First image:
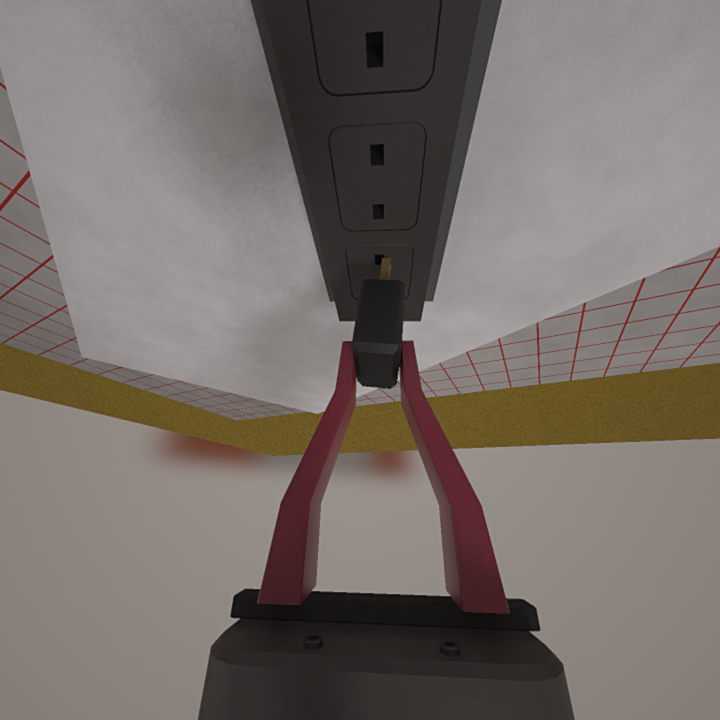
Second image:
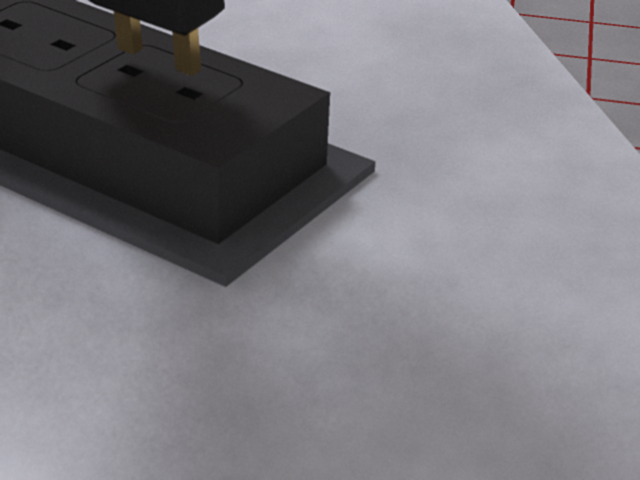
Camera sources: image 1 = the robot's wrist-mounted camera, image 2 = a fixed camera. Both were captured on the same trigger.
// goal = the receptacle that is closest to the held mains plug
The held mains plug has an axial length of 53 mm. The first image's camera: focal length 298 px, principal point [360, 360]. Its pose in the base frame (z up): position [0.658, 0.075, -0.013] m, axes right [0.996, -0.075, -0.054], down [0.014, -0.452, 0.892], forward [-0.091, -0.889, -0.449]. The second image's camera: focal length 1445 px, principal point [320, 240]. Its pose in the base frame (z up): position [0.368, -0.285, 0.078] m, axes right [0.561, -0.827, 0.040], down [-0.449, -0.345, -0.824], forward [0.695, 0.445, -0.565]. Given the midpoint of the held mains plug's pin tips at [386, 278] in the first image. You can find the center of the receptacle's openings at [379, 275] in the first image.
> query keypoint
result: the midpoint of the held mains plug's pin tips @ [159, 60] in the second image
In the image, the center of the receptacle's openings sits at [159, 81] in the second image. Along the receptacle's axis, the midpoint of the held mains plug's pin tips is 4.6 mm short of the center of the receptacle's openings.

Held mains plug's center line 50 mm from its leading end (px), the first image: [376, 366]
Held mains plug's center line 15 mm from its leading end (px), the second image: [154, 14]
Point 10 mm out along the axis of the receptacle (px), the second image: [158, 50]
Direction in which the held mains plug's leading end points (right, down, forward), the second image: [0.01, 0.80, 0.60]
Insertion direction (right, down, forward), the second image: [-0.04, 0.82, 0.56]
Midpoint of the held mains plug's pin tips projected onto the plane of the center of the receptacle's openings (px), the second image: [159, 74]
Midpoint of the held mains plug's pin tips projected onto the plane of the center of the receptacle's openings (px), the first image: [386, 271]

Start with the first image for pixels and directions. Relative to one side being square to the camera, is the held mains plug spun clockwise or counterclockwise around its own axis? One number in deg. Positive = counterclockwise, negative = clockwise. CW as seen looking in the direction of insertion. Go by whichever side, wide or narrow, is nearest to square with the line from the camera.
3

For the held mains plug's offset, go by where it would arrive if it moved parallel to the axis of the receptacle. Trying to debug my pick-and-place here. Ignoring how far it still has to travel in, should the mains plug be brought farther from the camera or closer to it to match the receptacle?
Farther

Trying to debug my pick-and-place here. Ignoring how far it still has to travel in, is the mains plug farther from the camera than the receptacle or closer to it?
Closer

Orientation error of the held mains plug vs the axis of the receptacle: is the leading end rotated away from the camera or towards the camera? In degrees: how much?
Away, 1 degree

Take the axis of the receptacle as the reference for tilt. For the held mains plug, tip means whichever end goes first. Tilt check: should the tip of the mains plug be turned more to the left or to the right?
left

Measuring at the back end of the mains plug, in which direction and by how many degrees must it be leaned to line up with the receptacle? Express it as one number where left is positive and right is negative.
-4°

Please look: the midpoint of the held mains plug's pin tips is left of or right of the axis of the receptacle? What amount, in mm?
Right, 3.3 mm

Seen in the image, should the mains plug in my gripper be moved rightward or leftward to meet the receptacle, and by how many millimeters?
Leftward, 3.3 mm

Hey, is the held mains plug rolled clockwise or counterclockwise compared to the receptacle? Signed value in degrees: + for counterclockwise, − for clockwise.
-1

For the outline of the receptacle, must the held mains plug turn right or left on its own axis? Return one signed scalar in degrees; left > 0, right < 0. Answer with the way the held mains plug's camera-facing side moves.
1
